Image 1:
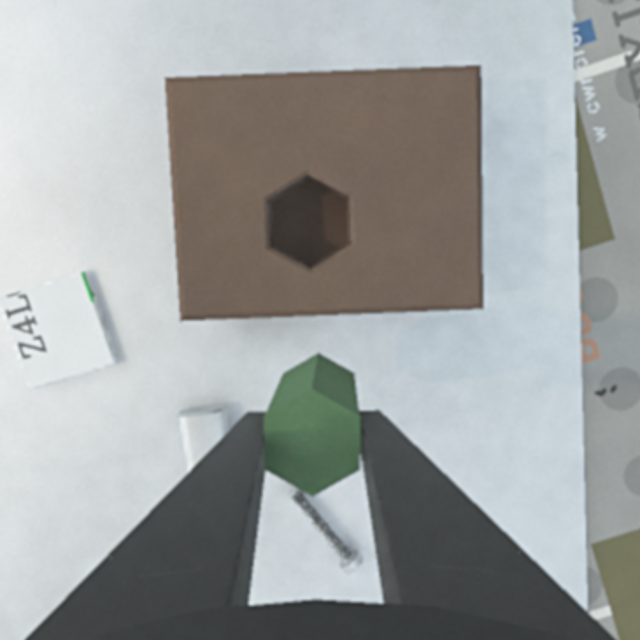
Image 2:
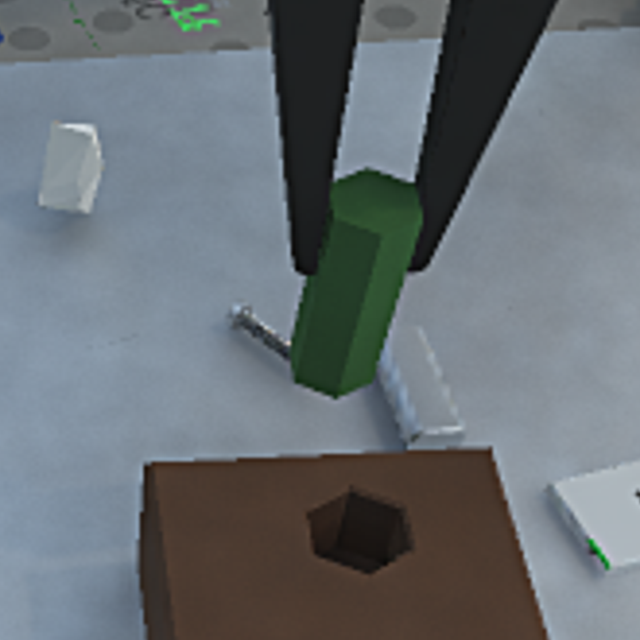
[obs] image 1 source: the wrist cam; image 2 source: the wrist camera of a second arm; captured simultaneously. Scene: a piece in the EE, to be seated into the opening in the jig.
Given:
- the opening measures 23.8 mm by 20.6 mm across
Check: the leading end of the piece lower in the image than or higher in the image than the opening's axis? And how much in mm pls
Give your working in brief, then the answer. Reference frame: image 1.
Tip at [318, 393], opening at [309, 222]
Gap along the axis ≈ 7.2 mm
Pushed straight in, it lands at [318, 386]
Its miss has a component of 164.4 px toward the bottom of the picture
Scale that way ≈ 3.9 px/mm
Offset = 164.4 / 3.9 = 42.2 mm
Final answer: Lower, 42.2 mm

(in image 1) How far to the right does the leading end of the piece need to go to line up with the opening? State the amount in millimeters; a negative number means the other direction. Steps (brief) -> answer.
Tip at [318, 393], opening at [309, 222]
Gap along the axis ≈ 7.2 mm
Pushed straight in, it lands at [318, 386]
Its miss has a component of 8.9 px to the right
Scale that way ≈ 3.93 px/mm
Offset = 8.9 / 3.93 = 2.3 mm
Final answer: -2.3

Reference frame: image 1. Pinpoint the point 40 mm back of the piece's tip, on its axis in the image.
[312, 440]

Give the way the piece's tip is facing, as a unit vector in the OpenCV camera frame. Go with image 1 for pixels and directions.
[0.03, -0.09, 1.00]

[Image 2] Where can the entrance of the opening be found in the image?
[358, 529]

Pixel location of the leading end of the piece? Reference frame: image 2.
[330, 366]

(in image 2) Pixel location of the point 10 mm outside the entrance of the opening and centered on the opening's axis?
[367, 495]

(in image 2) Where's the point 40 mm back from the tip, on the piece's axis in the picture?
[372, 209]

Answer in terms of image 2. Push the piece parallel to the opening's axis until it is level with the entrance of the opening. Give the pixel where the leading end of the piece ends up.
[325, 391]
